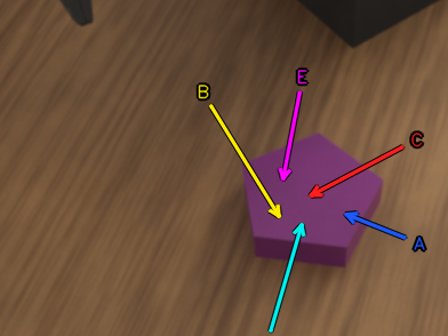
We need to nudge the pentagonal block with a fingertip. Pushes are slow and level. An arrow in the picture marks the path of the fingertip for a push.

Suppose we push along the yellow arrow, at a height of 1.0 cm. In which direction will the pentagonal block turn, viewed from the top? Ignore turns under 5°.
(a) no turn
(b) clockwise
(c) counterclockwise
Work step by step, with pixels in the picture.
The push goes from [211, 106] to [278, 216].
In the picture, it goes mostly down.
The center of mass is at [308, 201]. Projected to the push's height, it's at [308, 196].
The push's line passes left of the center of mass.
Pushing down, left of the center of mass, turns it counterclockwise.
Answer: c
